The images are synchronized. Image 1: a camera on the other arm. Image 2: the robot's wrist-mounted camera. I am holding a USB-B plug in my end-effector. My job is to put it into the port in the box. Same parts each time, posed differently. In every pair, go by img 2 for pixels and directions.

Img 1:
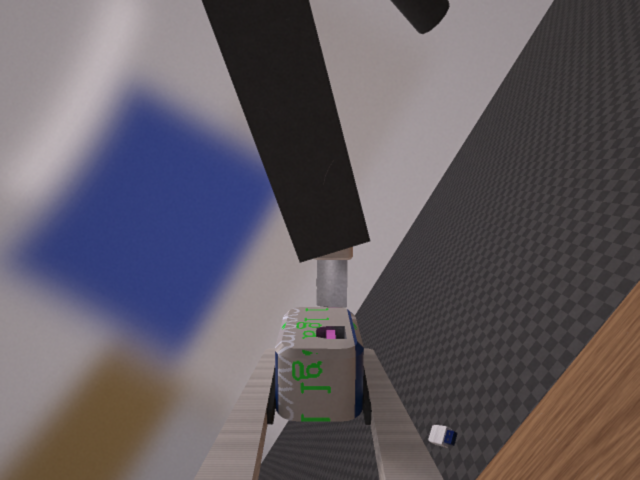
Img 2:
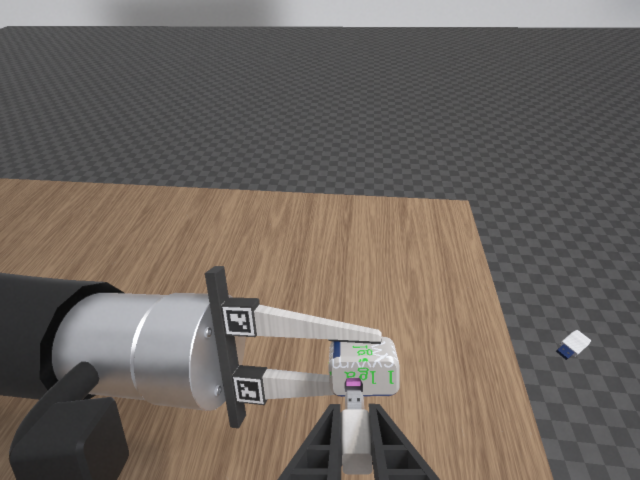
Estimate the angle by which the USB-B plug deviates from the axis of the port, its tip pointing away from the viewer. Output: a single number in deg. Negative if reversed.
0

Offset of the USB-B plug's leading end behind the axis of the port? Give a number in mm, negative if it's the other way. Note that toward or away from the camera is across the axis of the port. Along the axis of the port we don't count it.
0.0

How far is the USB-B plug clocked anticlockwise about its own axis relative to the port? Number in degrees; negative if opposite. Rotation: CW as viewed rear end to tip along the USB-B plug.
0

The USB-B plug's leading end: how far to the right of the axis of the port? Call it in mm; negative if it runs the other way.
0.0

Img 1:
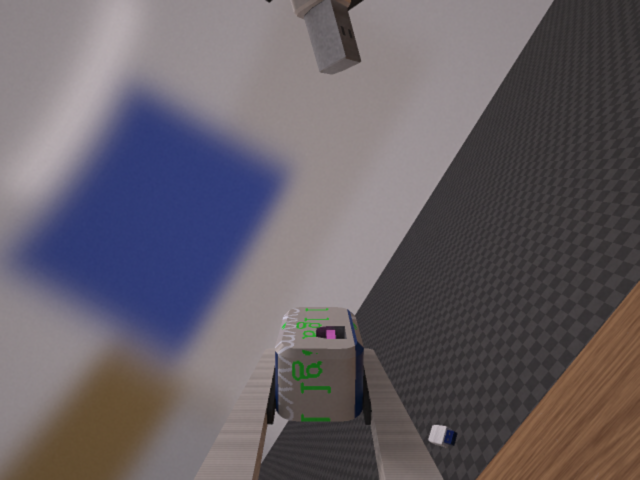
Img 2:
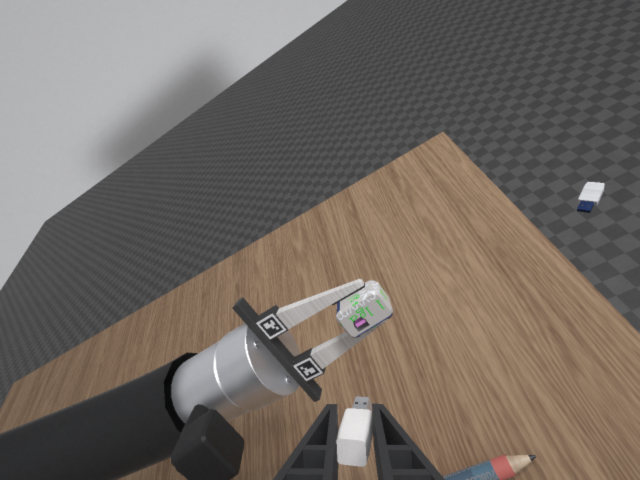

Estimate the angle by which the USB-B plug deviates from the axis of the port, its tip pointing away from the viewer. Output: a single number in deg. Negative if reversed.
14

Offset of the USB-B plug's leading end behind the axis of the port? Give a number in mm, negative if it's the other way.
2.9

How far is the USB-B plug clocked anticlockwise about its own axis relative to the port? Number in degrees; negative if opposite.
-31

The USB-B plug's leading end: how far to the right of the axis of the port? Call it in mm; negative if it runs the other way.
-2.5

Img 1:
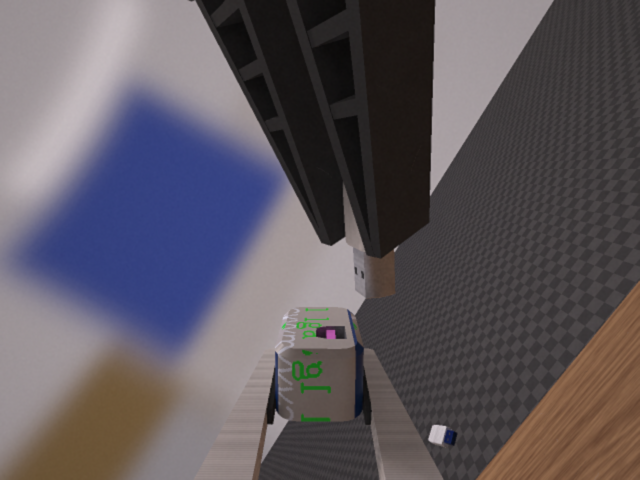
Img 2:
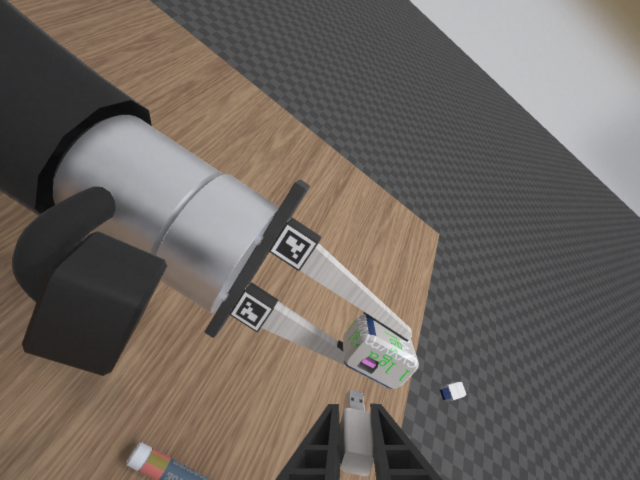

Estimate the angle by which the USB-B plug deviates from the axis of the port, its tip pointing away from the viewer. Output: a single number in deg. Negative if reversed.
6

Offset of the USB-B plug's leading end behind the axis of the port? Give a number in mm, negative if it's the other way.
6.9

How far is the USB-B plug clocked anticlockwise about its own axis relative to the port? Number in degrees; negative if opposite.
20

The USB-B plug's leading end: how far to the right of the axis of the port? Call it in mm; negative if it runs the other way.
-8.0

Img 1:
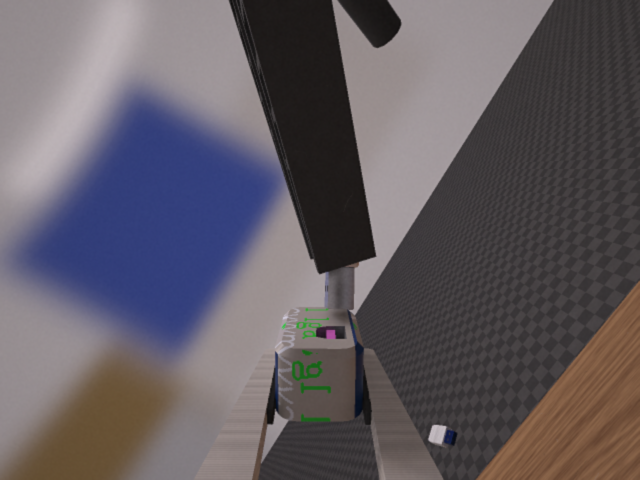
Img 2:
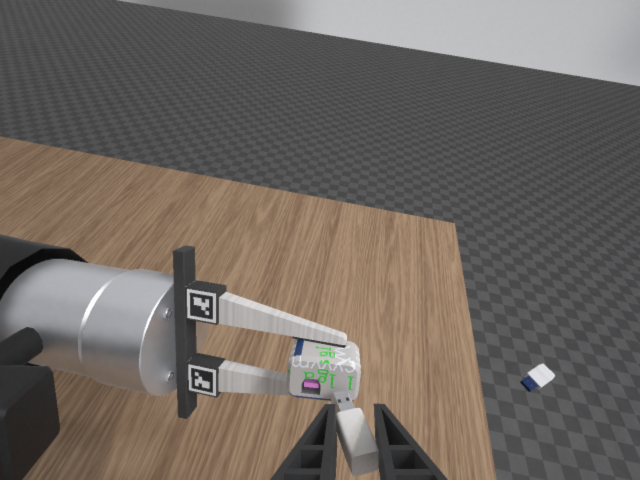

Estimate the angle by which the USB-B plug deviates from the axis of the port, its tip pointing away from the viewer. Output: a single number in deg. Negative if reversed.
-2

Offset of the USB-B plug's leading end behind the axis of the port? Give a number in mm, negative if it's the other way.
2.8

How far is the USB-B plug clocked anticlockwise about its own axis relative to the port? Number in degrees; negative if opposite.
8

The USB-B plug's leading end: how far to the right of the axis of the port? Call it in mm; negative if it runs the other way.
12.7

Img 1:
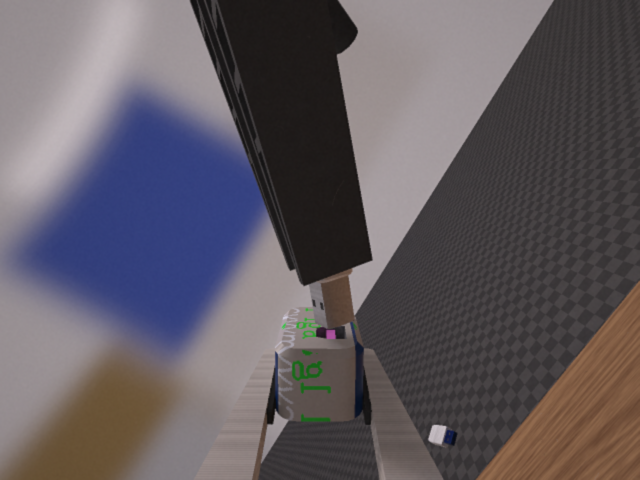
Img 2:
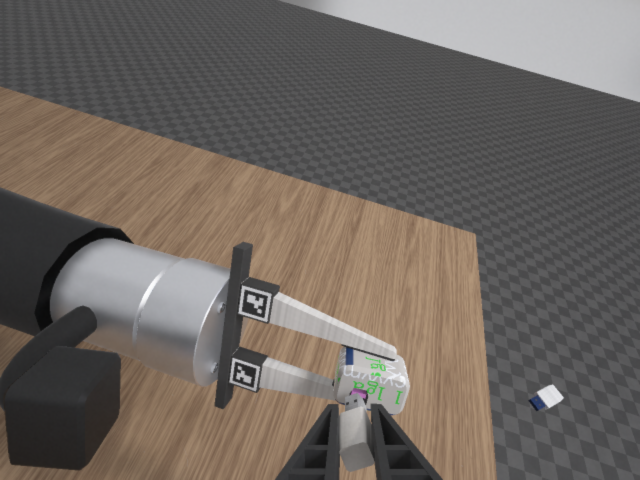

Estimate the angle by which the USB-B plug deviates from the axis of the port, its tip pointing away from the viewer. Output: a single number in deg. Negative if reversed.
9

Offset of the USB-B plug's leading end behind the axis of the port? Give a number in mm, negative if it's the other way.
0.1

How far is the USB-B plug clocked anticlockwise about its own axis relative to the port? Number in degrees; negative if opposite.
33

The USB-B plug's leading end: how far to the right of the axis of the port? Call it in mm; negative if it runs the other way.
-1.9
